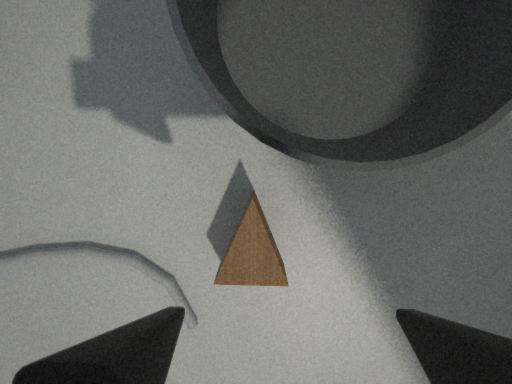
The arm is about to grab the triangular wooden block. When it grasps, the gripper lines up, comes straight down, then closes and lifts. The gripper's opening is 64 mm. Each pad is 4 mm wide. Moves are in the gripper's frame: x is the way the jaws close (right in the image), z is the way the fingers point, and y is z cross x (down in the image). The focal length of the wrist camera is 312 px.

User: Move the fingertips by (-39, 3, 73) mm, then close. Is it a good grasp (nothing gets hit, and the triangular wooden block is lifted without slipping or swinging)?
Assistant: No

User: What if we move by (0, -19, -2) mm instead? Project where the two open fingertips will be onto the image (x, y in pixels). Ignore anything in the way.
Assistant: (181, 255) and (403, 256)

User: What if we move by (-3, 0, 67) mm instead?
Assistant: (209, 242) and (333, 243)
